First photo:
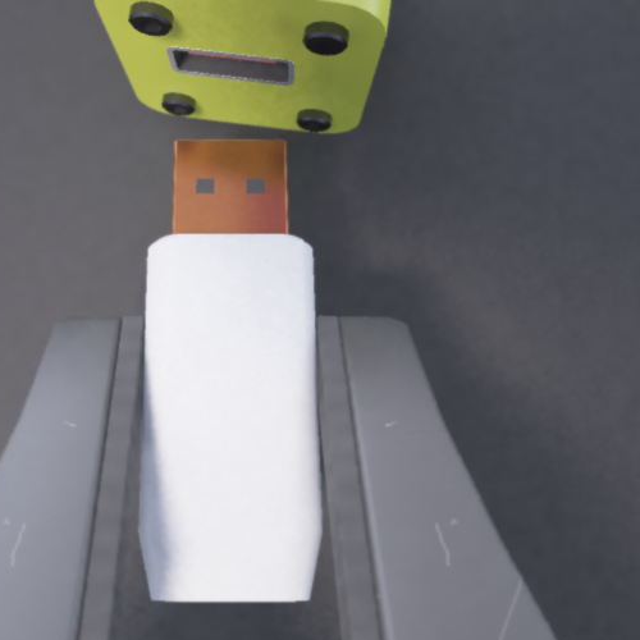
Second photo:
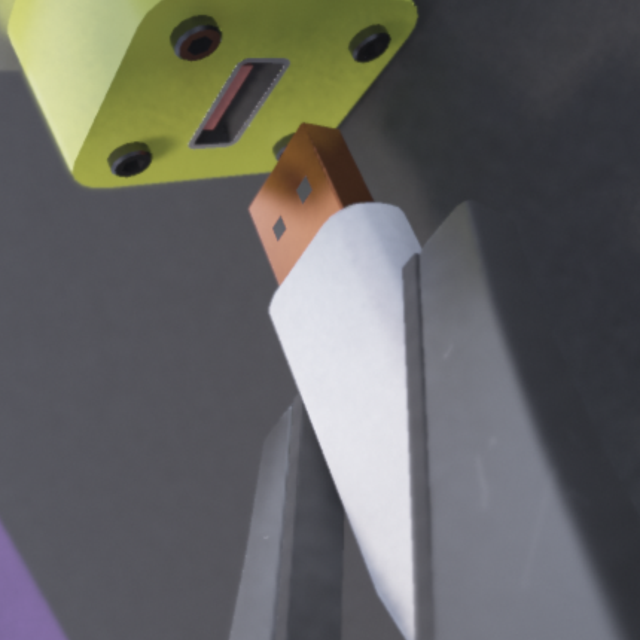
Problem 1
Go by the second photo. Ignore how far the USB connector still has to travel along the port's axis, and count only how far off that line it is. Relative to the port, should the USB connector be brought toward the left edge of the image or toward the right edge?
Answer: It should be brought toward the left edge.

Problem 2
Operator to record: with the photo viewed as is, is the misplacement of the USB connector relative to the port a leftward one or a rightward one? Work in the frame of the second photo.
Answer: Rightward

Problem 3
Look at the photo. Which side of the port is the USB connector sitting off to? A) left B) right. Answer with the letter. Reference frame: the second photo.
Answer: B

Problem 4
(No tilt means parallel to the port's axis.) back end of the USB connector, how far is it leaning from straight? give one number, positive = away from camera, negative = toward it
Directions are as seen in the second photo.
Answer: -15°

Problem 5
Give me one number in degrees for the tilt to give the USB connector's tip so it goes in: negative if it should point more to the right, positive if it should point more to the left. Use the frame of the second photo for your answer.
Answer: +3°

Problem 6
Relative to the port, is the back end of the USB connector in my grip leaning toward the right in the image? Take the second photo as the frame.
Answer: No

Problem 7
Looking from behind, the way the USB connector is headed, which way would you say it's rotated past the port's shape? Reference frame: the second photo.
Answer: Clockwise.
